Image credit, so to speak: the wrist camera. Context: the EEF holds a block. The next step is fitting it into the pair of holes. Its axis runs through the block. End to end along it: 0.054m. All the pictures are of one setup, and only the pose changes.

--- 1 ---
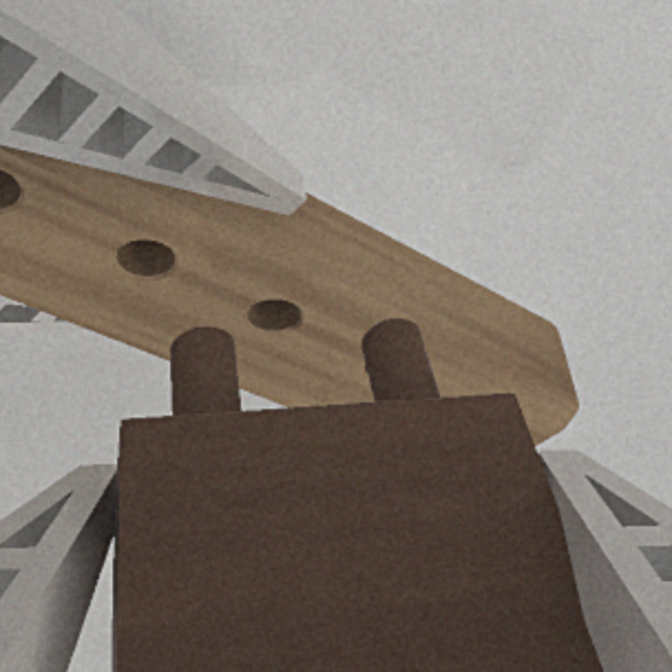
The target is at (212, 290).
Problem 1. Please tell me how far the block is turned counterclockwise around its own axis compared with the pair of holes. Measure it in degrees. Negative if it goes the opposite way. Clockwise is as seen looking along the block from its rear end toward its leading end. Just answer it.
30
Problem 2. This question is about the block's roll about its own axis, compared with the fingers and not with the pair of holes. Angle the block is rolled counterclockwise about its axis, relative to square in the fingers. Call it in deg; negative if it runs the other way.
-10
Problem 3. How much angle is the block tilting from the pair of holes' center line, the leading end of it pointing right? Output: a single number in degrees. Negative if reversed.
-7

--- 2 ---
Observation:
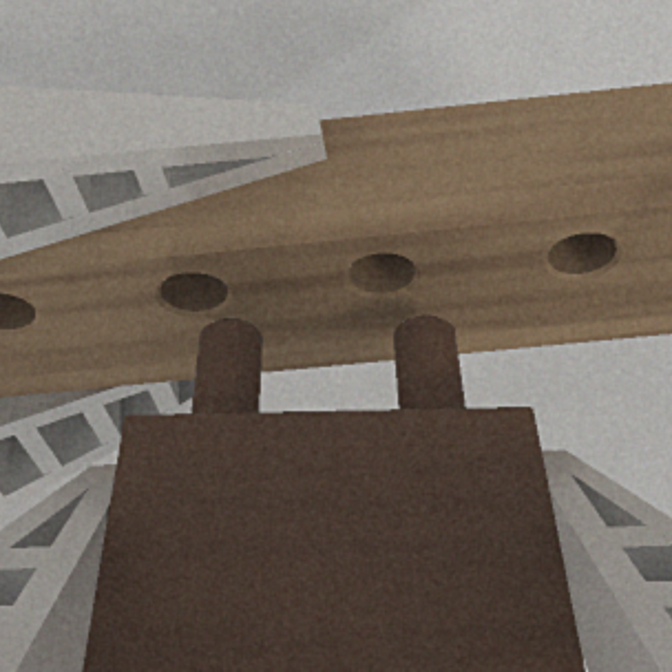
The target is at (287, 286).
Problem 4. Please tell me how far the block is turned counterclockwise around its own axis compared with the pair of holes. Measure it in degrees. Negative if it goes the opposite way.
-8
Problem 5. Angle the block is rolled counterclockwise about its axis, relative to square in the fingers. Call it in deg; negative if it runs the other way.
-1
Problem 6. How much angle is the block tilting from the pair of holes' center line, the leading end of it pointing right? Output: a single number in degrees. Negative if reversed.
0

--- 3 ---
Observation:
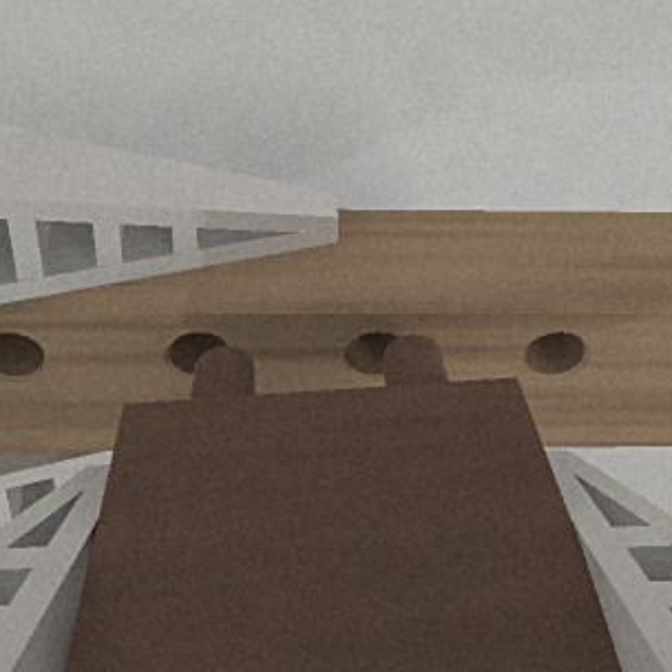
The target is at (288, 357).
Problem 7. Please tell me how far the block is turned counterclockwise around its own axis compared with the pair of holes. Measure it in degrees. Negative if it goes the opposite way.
3
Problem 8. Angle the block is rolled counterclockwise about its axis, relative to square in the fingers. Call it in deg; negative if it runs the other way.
0
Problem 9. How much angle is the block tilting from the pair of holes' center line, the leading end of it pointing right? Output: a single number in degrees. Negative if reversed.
-2

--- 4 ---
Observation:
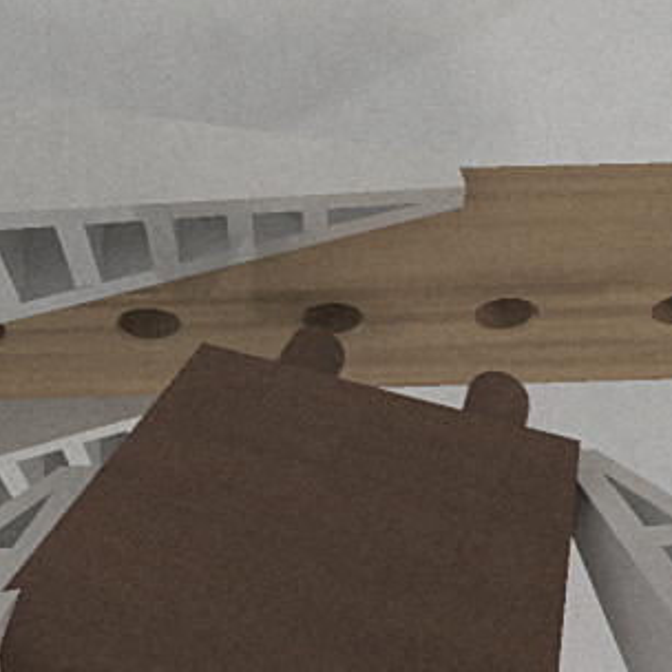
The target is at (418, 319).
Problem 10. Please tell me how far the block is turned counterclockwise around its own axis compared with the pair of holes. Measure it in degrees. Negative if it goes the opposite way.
0
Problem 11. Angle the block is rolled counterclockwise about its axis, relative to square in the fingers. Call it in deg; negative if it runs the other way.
-5
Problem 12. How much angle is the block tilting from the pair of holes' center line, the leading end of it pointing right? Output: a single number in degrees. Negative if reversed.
16

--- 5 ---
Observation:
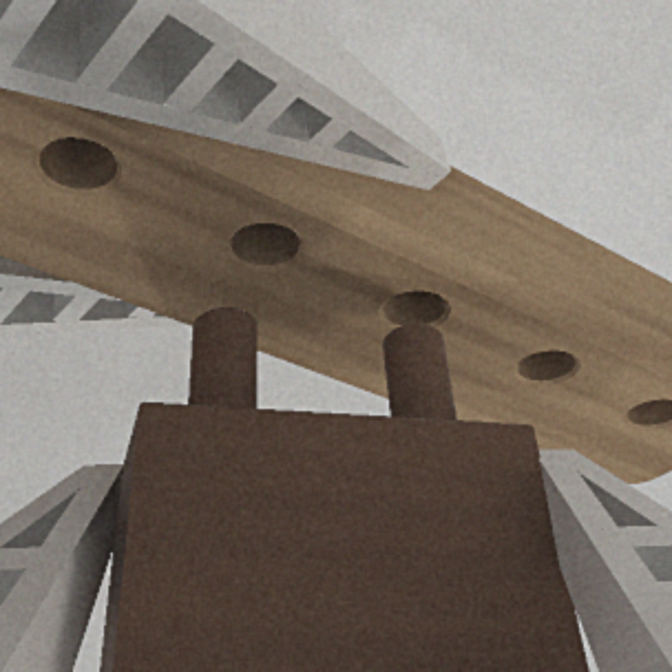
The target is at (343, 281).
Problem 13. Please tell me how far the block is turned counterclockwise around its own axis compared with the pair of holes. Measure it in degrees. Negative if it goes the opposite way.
22
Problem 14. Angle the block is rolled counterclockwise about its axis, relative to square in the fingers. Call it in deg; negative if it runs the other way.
-16
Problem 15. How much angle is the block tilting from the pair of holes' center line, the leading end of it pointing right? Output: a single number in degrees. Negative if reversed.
-2

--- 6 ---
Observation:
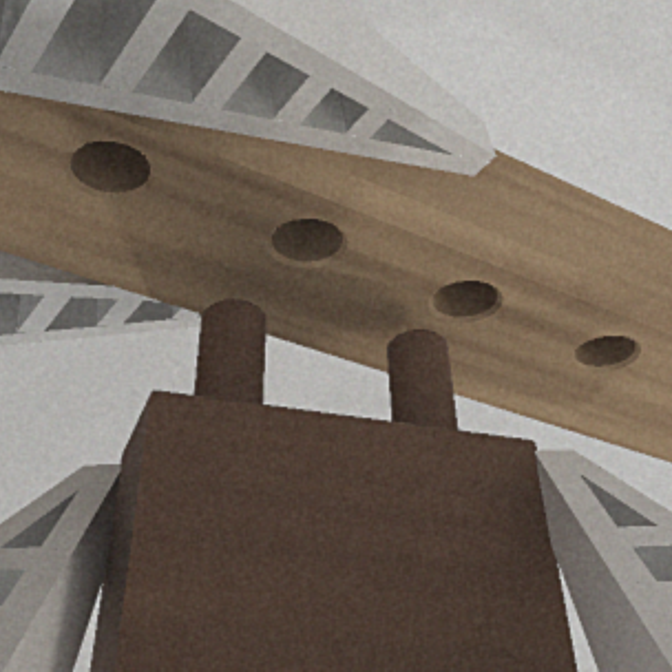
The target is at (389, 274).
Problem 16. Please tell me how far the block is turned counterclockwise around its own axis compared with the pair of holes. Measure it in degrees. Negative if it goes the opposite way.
13
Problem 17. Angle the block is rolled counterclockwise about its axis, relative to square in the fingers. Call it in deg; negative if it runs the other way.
-20
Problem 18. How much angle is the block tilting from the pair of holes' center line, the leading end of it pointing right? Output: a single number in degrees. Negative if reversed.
0
